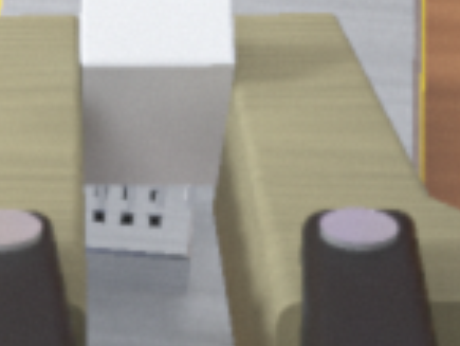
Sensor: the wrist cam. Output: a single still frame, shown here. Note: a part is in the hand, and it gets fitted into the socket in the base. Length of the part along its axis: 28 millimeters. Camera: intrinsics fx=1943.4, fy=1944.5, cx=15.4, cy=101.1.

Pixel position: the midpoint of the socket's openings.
(114, 204)
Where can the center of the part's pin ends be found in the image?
(145, 191)
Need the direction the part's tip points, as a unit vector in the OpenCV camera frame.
[0.02, 0.48, 0.88]
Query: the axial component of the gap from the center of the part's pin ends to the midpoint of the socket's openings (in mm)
8.5
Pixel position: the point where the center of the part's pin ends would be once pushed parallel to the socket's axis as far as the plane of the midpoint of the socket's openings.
(141, 232)
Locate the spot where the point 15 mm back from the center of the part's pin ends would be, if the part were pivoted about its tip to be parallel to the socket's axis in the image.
(151, 109)
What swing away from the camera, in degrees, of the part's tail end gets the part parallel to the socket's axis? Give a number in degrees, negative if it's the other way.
0.0
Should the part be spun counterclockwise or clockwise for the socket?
Clockwise
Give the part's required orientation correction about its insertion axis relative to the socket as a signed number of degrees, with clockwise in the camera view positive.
5.6°
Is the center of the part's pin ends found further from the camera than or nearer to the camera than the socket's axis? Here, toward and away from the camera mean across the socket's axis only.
nearer
